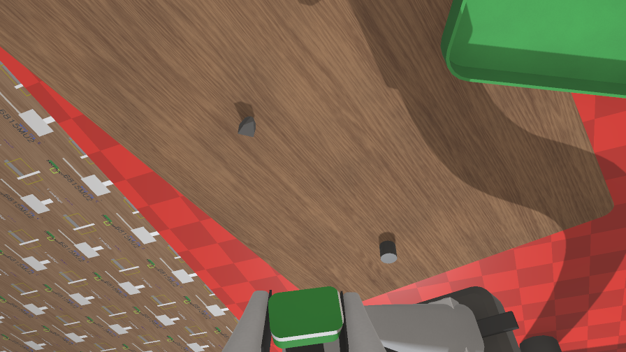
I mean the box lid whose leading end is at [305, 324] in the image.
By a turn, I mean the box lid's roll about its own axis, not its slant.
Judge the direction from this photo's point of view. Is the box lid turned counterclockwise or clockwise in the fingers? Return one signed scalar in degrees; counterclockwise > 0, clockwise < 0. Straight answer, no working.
8
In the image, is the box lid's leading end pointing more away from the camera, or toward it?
away
